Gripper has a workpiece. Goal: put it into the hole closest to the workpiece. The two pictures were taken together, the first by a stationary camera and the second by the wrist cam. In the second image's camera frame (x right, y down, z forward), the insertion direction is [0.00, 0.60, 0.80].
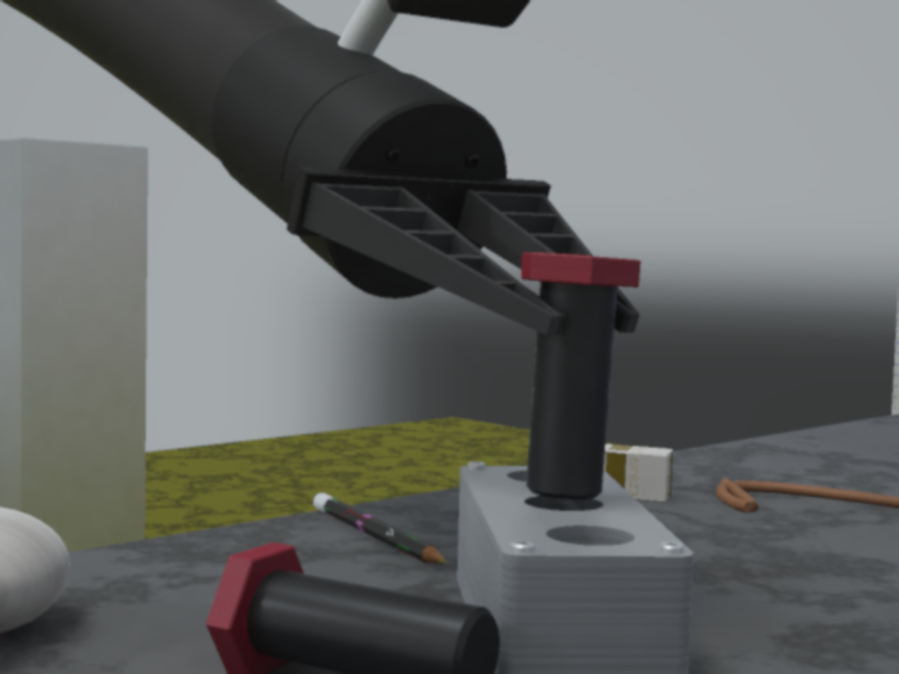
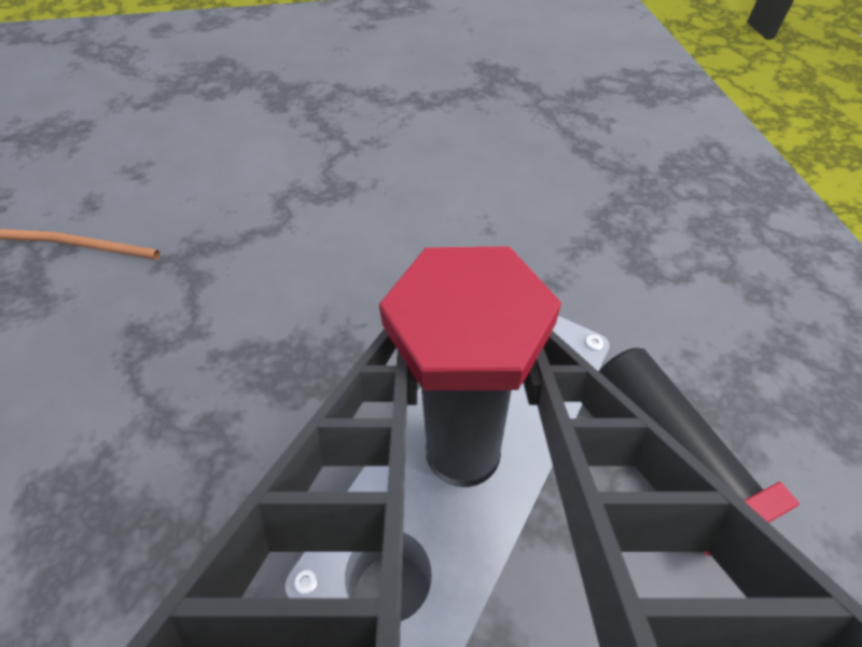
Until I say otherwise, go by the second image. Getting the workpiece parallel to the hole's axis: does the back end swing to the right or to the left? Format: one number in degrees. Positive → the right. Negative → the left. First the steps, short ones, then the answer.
Lower end at (463, 446)
50 mm back along its center line: (466, 362)
If it were straight, that would be at (476, 362)
The difference has a component of 9.7 px to the left
At about 4.12 px/mm, that's 9.7 / 4.12 = 2.4 mm
Its back end leans asin(2.4 / 50) = 3° that way, so its lower end points to the right
=> 3
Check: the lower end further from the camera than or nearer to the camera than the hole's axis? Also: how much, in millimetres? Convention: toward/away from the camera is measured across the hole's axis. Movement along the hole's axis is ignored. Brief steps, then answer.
The second image: lower end at (463, 446), hole at (462, 449)
The first image: lower end at (563, 493), hole at (563, 502)
Let g be the gap along the axis, d the offset away from the second image's camera, and s the offset to the right in the second image
s ≈ 0.1 mm
In the second image it looks 1.0 mm out along the axis: 0.4 g + 0.92 d = 1.0
In the first image it looks 2.8 mm out along the axis: 0.98 g - 0.17 d - 0.1 s = 2.8
Solving: g = 2.8 mm, d = -0.1 mm
=> Nearer, 0.1 mm
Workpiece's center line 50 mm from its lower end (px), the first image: (575, 331)
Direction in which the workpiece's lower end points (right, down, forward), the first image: [-0.07, 1.00, 0.05]
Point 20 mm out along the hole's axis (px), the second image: (467, 422)
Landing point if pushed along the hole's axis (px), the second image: (462, 450)
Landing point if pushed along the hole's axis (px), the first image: (563, 502)
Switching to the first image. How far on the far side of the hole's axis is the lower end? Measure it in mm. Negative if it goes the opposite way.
0.1
